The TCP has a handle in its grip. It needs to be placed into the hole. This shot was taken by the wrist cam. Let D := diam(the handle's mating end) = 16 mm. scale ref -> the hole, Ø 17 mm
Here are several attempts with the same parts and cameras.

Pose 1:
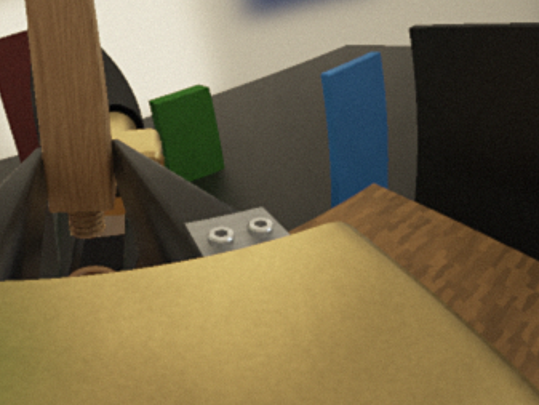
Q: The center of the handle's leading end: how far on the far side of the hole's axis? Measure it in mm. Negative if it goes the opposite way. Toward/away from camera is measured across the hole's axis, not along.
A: 0.0

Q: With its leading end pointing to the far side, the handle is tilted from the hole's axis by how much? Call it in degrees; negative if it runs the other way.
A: 0

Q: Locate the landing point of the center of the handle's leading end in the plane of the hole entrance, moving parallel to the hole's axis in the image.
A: (92, 281)

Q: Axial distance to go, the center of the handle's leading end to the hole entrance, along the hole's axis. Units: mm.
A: 29.2 mm

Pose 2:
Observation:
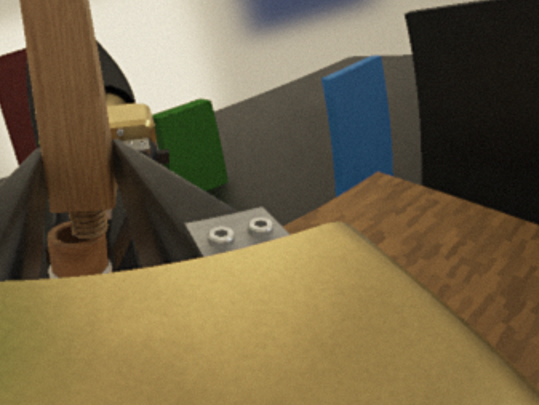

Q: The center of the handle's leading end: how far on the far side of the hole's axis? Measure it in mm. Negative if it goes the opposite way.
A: -0.3

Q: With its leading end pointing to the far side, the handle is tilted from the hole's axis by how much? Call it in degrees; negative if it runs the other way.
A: 1

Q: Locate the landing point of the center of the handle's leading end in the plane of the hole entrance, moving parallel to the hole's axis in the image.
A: (90, 231)

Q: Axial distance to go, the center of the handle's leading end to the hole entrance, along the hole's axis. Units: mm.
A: 0.4 mm

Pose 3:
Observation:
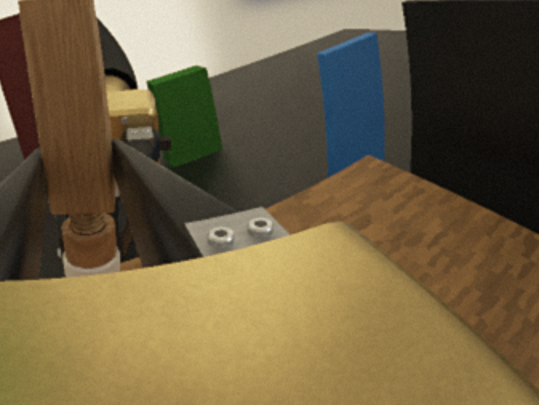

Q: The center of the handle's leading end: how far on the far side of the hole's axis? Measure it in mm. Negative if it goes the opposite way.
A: -9.2

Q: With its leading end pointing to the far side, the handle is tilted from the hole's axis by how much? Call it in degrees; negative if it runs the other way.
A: 8

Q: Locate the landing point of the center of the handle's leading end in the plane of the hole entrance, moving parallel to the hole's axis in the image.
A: (89, 234)

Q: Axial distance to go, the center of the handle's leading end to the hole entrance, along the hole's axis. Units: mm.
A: 6.4 mm

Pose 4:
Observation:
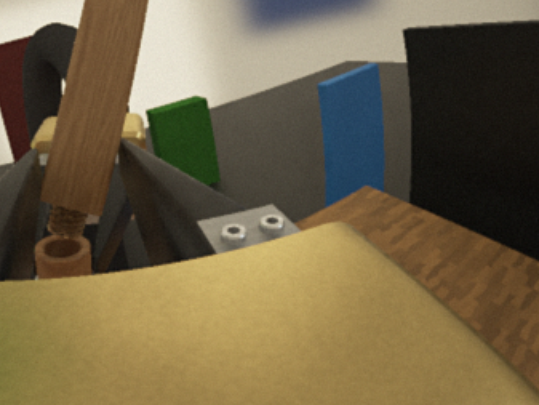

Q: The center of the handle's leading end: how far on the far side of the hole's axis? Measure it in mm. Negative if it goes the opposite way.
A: -5.2

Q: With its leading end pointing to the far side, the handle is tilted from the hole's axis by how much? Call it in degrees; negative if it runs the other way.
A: -1

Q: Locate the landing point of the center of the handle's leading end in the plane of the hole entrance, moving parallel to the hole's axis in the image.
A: (66, 252)

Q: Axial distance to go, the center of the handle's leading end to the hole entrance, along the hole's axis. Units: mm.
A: 11.3 mm

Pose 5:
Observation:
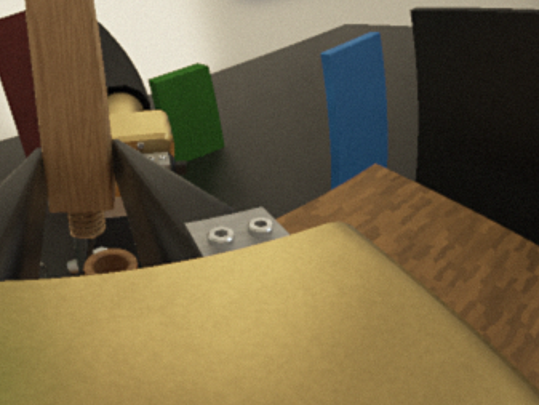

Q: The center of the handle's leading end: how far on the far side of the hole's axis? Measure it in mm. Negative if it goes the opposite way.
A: -4.6

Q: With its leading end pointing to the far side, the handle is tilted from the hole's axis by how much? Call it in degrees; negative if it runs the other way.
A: -3

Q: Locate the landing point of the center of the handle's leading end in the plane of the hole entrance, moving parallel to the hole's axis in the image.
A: (92, 272)

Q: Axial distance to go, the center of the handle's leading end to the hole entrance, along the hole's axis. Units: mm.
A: 24.7 mm

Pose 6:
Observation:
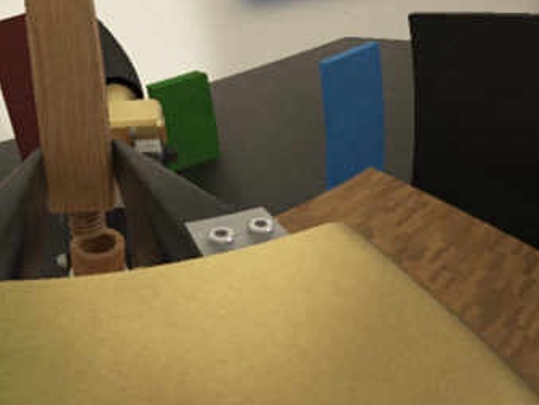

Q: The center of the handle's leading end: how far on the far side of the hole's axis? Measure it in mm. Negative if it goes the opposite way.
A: -6.6

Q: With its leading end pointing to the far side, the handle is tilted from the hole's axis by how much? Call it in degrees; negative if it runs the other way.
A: -2

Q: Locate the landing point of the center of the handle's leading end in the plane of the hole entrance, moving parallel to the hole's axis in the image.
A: (89, 250)

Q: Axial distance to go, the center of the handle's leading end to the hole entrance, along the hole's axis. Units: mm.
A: 11.7 mm

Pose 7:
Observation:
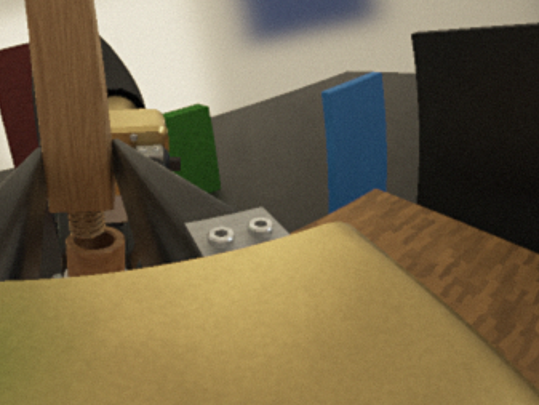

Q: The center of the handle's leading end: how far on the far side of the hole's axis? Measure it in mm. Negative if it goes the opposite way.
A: 2.3

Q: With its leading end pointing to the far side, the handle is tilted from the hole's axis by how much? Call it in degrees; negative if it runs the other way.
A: 3

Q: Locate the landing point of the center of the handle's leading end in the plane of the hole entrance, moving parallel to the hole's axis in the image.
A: (88, 236)

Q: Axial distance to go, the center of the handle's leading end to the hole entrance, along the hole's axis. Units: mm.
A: 3.4 mm

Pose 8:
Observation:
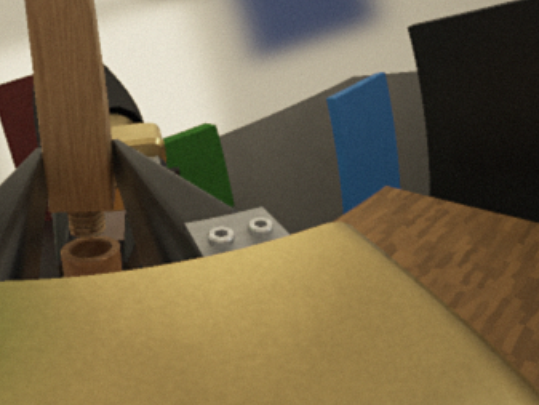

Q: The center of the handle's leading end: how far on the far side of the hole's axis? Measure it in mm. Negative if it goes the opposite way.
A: 4.9

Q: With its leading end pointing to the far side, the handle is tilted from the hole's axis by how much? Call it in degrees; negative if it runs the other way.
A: 7

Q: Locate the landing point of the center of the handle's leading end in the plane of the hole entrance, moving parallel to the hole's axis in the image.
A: (89, 243)

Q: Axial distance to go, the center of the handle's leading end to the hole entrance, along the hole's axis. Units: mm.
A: 6.5 mm
